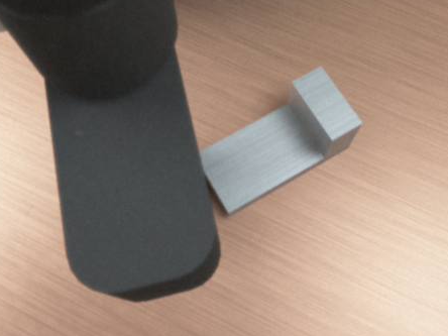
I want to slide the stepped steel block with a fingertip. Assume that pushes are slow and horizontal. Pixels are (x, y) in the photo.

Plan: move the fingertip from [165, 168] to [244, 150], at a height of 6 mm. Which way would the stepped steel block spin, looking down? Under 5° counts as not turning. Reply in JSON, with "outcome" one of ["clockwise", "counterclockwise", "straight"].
{"outcome": "straight"}
